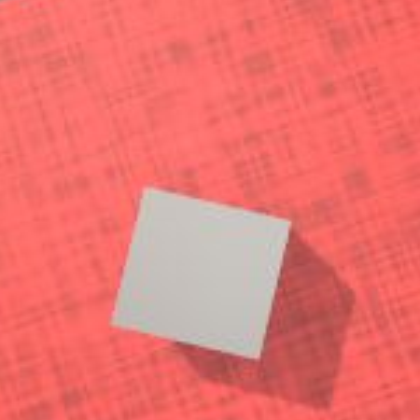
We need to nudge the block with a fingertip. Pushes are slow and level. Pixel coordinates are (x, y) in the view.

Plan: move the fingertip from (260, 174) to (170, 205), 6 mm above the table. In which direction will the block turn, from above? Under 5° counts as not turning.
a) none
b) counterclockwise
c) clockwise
b

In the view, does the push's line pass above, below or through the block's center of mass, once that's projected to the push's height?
Above it

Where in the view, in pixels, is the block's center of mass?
(211, 270)
